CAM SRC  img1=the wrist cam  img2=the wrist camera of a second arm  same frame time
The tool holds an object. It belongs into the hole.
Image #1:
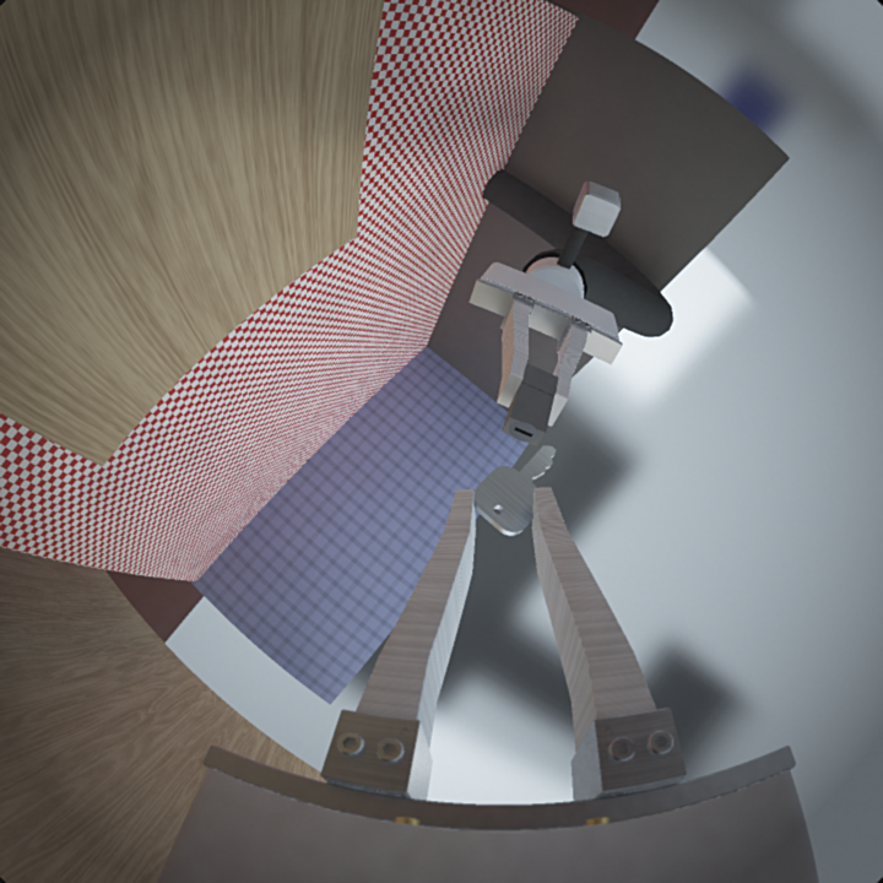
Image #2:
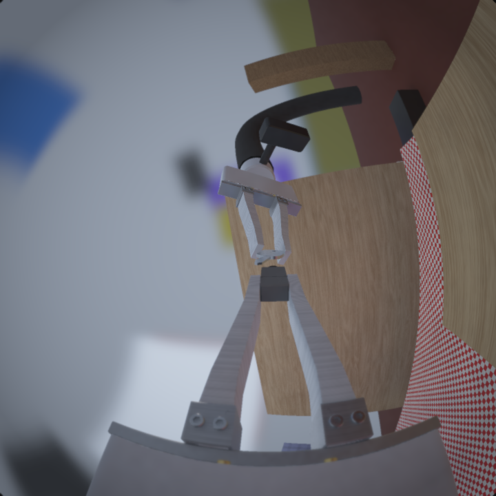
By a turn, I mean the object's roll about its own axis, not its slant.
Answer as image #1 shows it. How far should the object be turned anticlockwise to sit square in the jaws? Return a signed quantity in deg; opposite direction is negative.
21

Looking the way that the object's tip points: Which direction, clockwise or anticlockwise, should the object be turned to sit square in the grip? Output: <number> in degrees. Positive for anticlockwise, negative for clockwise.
21

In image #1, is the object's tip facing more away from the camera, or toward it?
Away
